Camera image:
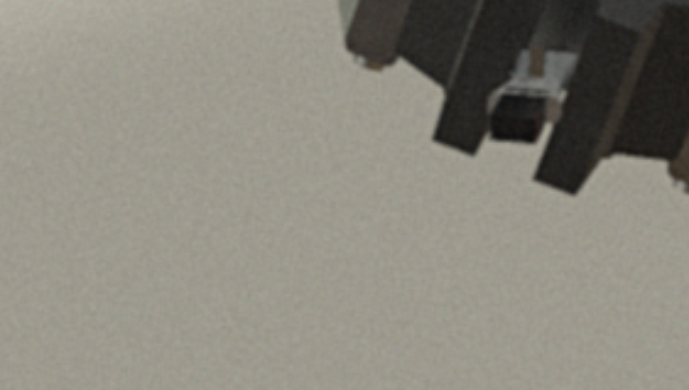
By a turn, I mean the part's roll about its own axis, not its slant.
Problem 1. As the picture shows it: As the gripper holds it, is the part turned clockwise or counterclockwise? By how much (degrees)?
counterclockwise, 17°
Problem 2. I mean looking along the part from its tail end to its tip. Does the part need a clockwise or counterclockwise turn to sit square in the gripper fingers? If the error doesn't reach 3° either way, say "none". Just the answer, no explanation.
counterclockwise
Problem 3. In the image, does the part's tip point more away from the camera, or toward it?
toward
